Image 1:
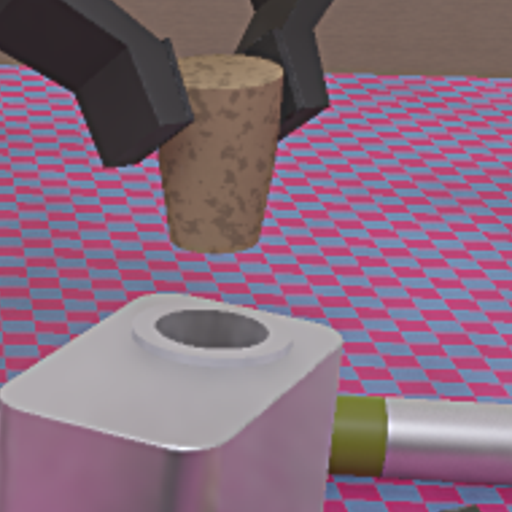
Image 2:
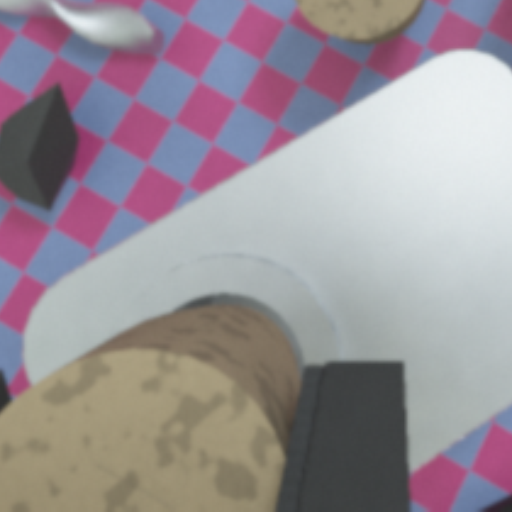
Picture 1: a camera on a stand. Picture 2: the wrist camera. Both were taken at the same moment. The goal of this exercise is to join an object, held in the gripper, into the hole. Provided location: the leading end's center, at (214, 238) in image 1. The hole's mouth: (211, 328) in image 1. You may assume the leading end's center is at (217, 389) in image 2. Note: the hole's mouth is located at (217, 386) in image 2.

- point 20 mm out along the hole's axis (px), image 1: (219, 243)
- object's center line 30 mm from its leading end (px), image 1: (218, 103)
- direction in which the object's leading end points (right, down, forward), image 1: [0.05, 0.91, 0.42]
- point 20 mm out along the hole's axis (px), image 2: (170, 435)
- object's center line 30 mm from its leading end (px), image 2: (144, 496)
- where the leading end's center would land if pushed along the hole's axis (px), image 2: (264, 340)
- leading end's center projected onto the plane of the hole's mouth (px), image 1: (205, 342)
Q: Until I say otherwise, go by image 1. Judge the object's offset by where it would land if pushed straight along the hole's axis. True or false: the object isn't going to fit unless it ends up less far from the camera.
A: False
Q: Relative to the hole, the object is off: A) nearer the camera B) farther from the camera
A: A
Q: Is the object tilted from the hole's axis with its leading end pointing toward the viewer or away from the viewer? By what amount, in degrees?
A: away, 3°
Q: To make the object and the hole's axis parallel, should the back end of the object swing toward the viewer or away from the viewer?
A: away
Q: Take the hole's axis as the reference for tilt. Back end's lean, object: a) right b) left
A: b
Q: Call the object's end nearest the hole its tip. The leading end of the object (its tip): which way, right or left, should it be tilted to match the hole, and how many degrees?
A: Left, 3°
